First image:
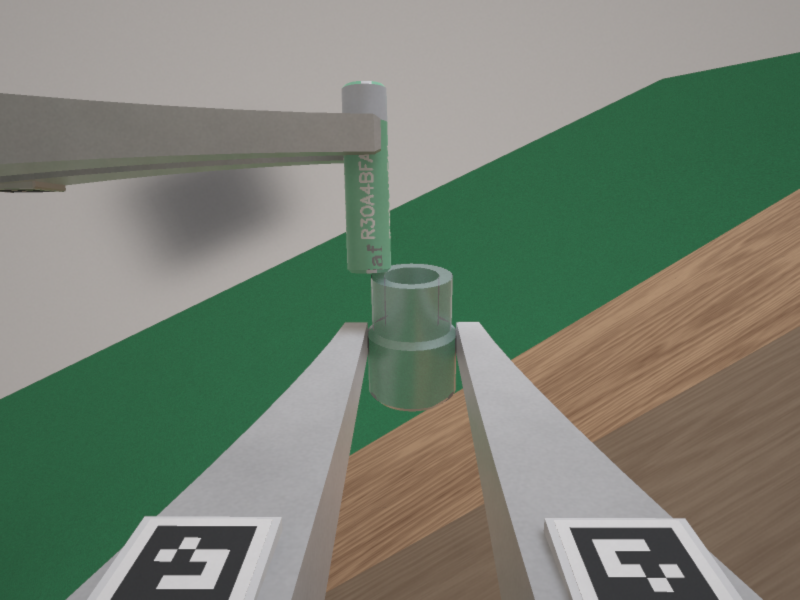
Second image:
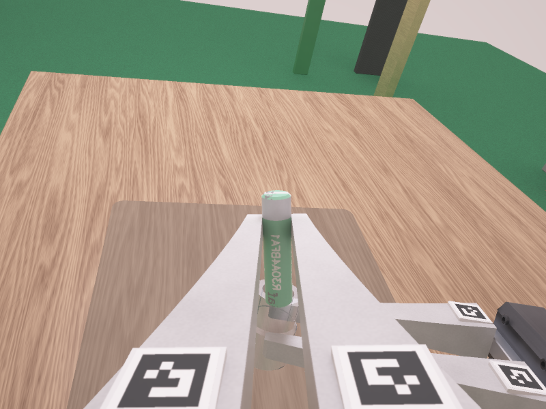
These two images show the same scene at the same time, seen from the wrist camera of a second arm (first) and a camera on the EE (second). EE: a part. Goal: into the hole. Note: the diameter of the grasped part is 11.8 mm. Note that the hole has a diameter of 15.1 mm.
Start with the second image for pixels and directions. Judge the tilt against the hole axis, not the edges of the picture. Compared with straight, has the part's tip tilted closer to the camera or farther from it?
Farther from the camera.
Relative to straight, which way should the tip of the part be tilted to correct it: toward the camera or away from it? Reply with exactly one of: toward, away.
toward
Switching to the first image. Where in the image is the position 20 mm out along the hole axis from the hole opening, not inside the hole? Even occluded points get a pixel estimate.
(411, 202)
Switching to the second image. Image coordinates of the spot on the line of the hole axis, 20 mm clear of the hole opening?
(287, 252)
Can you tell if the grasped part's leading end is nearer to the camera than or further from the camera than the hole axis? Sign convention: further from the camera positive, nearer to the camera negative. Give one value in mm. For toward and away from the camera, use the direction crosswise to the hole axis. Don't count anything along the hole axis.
-11.4
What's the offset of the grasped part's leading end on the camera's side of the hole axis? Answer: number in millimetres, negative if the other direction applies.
11.4
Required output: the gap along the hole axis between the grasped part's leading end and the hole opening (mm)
1.3 mm
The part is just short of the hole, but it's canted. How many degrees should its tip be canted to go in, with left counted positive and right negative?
+13.2°
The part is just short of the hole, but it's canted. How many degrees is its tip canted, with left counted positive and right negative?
-13.2°
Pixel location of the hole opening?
(278, 290)
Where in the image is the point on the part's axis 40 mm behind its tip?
(276, 214)
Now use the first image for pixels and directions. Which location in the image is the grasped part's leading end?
(369, 271)
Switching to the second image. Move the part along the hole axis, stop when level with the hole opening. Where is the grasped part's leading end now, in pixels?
(278, 304)
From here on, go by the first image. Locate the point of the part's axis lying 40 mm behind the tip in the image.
(364, 120)
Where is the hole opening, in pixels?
(411, 275)
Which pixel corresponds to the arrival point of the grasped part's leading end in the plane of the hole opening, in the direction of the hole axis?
(369, 276)
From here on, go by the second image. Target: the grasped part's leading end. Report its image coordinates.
(278, 301)
